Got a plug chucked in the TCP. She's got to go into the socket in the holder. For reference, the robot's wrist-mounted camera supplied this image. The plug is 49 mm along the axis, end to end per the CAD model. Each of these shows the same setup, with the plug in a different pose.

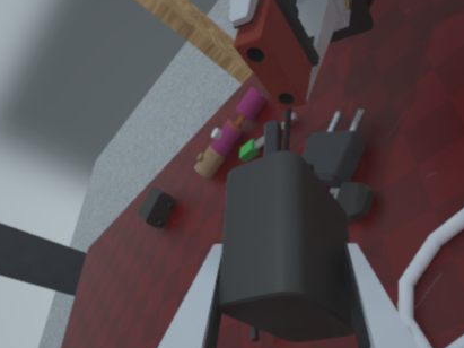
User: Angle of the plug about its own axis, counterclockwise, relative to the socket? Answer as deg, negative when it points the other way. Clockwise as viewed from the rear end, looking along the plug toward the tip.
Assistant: 1

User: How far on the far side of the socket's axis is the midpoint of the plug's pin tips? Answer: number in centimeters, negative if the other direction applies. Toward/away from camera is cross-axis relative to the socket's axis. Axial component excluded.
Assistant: -0.68

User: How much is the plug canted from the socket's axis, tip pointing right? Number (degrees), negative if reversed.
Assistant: -8

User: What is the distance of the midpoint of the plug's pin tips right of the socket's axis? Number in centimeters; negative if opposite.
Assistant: 0.92

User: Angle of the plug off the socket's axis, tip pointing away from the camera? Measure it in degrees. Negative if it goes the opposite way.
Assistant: 8
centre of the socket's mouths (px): (271, 78)
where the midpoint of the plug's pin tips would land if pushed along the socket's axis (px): (304, 69)

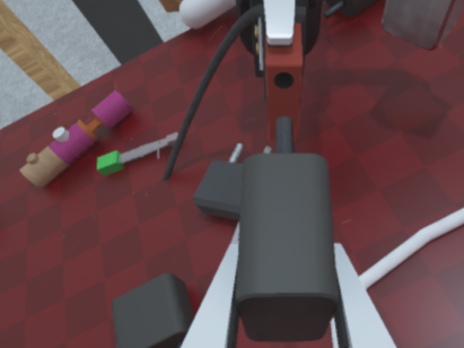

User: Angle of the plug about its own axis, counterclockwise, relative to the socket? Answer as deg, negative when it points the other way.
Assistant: 0

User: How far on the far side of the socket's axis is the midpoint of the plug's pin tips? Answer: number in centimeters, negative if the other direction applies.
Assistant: 0.00

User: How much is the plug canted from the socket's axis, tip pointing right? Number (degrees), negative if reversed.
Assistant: 0

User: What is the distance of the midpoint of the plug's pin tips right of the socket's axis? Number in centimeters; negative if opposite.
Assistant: 0.00

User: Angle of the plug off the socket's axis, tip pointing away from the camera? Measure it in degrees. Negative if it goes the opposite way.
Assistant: 0
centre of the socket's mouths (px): (283, 107)
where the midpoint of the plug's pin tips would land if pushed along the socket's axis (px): (283, 107)

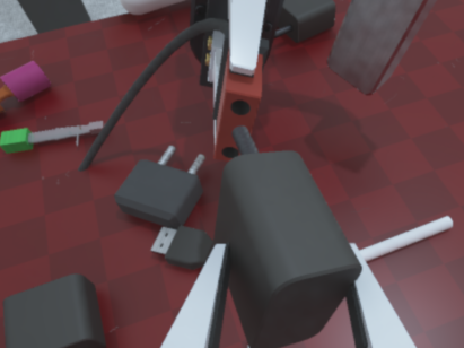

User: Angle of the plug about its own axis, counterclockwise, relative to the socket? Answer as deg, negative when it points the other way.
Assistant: 1

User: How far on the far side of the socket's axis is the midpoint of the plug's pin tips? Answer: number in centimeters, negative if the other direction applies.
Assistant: -0.22

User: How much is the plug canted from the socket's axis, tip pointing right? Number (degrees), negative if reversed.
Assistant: -19

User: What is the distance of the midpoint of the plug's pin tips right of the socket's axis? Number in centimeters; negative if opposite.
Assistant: 0.04

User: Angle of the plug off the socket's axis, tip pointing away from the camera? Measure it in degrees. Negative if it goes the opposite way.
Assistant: 8
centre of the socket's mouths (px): (235, 131)
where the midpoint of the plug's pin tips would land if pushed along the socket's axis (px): (236, 126)

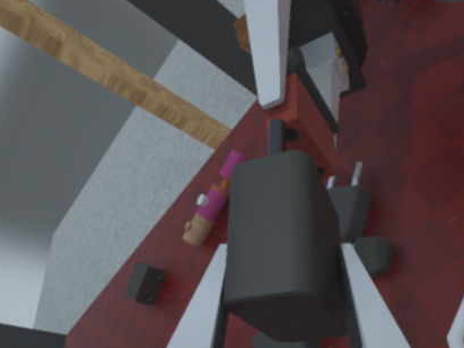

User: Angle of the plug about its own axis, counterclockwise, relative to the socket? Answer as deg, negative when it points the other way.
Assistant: -9

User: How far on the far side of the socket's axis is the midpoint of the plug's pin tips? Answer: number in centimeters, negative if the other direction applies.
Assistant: -0.87

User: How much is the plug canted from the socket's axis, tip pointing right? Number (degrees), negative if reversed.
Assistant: 0

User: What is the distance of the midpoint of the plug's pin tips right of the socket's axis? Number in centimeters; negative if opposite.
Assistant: -0.43

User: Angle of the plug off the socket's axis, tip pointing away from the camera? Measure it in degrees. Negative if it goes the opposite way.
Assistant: 0
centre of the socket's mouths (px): (304, 154)
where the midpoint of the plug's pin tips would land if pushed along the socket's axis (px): (288, 135)

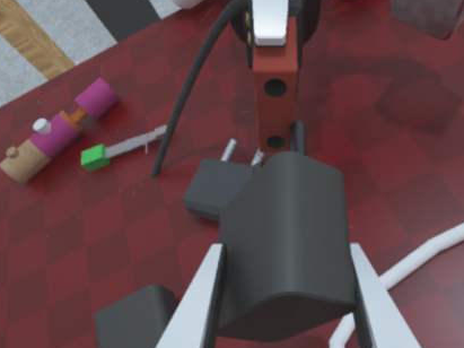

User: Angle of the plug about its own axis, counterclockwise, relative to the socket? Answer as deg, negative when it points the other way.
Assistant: -32

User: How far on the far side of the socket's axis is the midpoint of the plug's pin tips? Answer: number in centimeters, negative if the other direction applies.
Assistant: 1.07

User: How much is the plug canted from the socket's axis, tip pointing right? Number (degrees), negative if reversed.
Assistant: 0

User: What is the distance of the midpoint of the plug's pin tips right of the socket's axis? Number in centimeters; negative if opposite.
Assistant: 0.05

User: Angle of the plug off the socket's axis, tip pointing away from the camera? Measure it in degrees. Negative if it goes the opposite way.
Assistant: 3
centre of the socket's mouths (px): (275, 117)
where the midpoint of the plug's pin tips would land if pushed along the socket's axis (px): (277, 145)

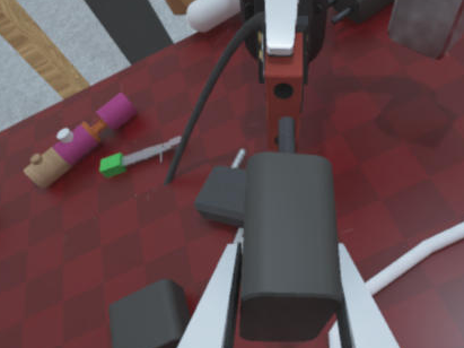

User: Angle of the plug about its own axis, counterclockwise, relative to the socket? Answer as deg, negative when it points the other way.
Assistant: -6

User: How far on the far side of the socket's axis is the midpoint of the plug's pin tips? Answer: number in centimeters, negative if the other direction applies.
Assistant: 0.00

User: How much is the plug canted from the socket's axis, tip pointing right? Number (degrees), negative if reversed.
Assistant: -2

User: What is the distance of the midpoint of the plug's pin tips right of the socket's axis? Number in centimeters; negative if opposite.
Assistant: 0.01

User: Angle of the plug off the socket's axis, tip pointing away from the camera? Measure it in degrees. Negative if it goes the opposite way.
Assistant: 0
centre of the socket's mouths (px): (283, 117)
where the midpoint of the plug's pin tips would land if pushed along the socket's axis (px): (283, 118)

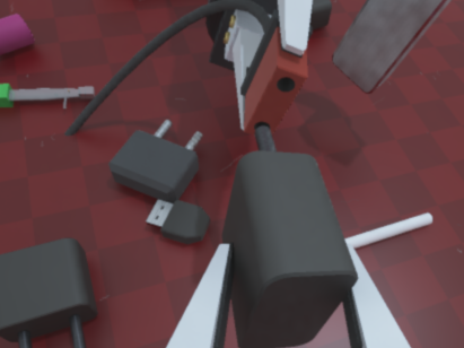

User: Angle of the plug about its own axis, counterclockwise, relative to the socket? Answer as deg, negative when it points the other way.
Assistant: 8

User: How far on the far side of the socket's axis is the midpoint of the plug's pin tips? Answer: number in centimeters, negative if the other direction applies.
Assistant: -0.18

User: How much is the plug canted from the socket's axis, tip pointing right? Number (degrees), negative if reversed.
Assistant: -11

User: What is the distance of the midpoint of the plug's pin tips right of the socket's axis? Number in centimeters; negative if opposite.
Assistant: -0.51

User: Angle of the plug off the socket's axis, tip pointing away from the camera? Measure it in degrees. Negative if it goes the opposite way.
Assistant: 8
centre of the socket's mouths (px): (273, 107)
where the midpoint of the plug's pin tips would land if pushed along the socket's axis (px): (256, 102)

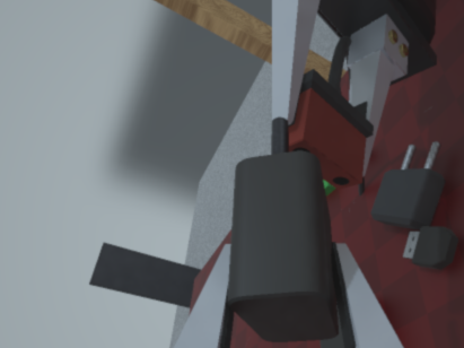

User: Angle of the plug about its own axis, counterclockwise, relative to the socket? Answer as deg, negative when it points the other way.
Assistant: -33

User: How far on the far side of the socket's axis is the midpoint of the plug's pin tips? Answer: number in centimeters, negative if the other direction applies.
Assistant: -1.27

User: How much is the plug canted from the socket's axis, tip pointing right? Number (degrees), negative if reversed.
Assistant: -9

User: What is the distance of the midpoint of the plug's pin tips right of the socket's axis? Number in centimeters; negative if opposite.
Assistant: -1.10

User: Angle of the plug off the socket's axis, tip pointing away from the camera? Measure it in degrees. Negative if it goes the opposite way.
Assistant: 9
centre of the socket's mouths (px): (322, 167)
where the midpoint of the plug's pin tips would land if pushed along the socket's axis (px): (288, 138)
